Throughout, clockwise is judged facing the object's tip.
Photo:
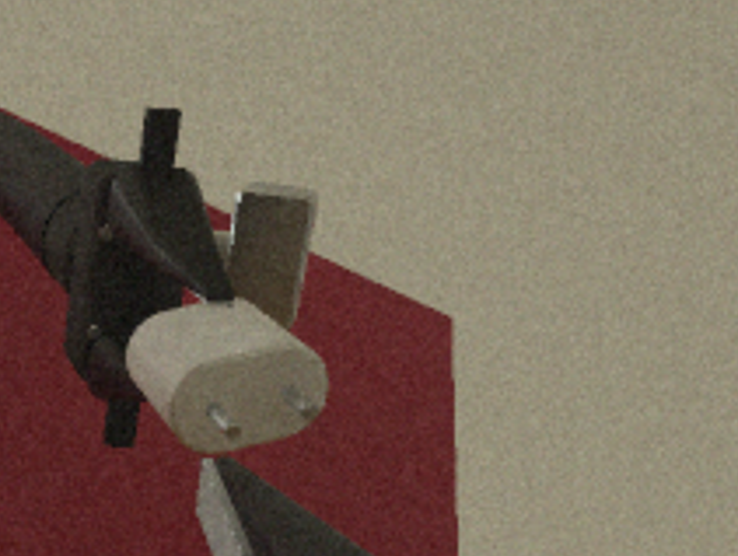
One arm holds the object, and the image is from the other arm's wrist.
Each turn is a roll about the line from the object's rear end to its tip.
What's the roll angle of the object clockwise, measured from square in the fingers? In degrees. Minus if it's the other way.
-16
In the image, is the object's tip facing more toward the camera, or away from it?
Toward
